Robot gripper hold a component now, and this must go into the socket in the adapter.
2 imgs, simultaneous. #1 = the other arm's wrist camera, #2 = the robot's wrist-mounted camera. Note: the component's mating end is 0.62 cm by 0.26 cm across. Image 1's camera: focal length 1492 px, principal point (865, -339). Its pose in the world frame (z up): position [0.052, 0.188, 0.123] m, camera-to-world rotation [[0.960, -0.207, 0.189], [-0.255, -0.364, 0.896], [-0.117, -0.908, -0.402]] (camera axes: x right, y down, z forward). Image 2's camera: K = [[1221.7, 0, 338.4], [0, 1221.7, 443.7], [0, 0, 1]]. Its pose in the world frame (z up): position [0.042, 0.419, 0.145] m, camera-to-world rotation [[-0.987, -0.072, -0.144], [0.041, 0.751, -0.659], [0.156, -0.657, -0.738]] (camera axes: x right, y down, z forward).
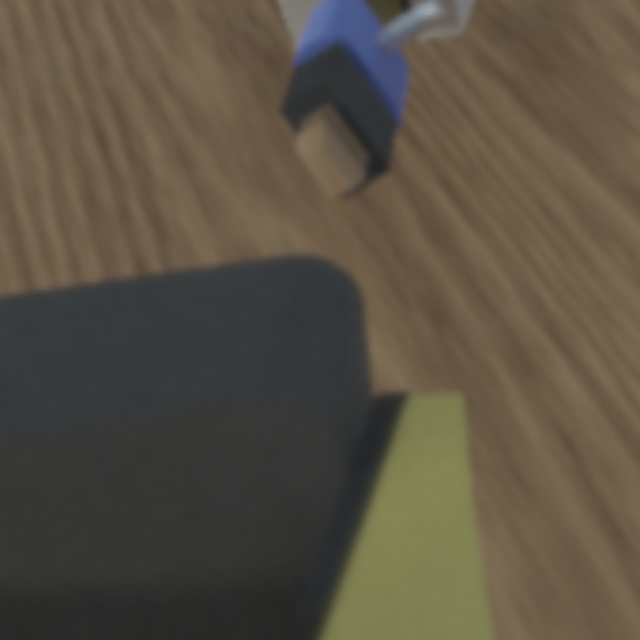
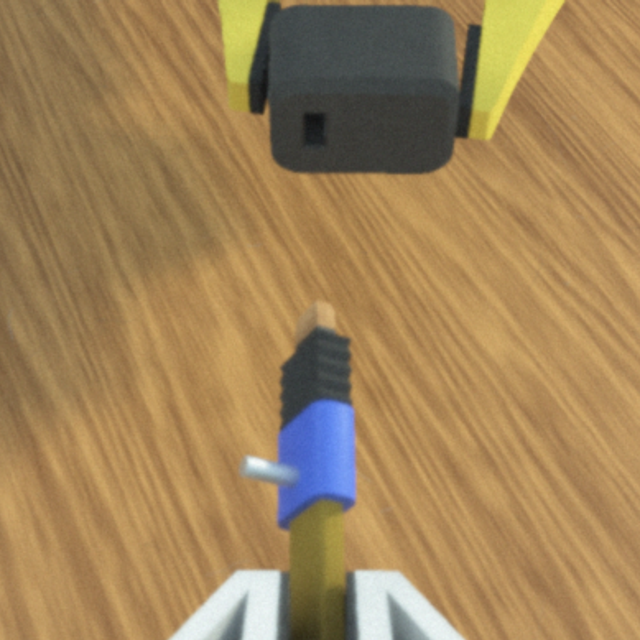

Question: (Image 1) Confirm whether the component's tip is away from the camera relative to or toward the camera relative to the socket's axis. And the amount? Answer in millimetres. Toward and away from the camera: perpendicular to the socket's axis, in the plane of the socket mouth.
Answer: Away, 2.1 mm

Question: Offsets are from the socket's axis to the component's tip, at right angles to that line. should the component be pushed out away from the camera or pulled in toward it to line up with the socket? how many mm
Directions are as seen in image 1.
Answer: pulled in toward the camera, 2.1 mm

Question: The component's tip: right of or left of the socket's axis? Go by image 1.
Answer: Right

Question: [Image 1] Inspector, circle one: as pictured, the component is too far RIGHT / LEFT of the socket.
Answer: Right

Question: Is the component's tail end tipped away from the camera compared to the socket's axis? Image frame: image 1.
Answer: Yes

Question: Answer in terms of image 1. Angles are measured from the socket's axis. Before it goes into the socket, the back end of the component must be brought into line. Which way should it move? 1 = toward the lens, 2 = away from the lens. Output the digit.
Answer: 1

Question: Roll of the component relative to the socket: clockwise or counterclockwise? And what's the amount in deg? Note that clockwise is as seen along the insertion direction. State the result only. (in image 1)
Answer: Clockwise, 28°

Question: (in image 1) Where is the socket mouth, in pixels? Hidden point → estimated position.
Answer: (270, 365)

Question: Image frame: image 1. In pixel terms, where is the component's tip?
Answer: (327, 172)

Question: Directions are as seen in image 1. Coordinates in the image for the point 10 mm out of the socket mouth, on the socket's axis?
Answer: (291, 280)

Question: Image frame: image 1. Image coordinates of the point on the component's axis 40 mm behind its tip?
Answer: (369, 10)

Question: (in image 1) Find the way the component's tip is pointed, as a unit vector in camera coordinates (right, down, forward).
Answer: [0.23, 0.12, -0.97]

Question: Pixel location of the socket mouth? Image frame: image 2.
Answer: (314, 131)

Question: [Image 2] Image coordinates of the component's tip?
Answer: (314, 310)

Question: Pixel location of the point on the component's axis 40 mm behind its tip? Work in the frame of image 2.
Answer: (316, 596)

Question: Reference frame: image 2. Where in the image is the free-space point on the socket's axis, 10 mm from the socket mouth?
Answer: (314, 184)

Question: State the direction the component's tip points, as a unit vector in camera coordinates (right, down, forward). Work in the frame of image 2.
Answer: [-0.01, -0.89, 0.45]

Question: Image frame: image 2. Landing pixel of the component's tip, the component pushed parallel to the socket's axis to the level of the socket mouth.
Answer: (314, 142)

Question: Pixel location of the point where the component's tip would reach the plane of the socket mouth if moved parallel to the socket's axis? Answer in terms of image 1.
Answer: (273, 395)
